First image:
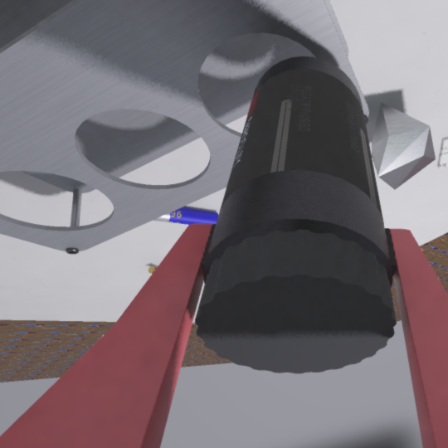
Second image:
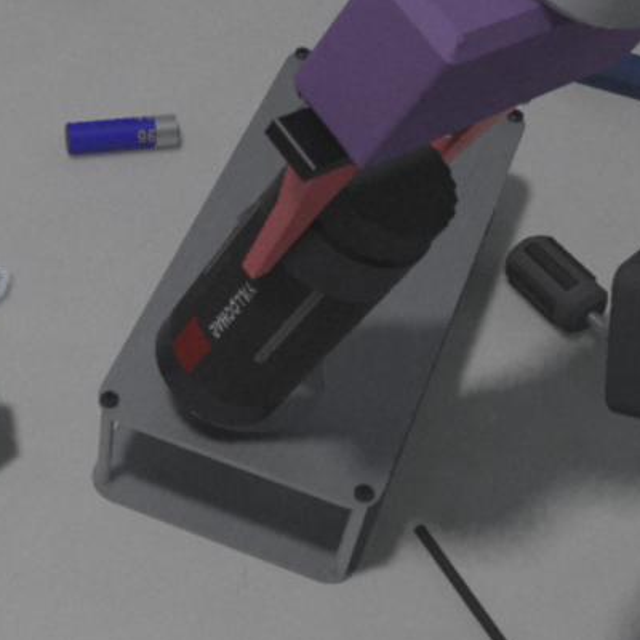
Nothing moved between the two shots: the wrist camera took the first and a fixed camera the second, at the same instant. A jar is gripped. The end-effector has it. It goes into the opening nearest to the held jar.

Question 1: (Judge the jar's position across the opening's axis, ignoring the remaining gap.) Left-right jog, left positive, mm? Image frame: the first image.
16.9 mm
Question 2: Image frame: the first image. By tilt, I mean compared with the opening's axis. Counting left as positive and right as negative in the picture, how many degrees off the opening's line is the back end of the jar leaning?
9°
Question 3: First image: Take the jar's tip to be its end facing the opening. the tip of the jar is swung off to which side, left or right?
right
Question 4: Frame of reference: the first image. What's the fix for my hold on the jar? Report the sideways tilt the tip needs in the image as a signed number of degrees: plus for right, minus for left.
-9°
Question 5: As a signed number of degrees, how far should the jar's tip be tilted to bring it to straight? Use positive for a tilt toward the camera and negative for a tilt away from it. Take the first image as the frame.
+18°
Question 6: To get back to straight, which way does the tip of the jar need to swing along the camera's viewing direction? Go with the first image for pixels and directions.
Toward the camera
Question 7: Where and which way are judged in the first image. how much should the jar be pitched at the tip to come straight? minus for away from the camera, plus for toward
+18°
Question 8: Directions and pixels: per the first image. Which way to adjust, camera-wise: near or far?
Near.
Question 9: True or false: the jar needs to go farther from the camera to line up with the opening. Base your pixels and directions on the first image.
False
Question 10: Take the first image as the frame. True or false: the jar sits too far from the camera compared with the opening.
True
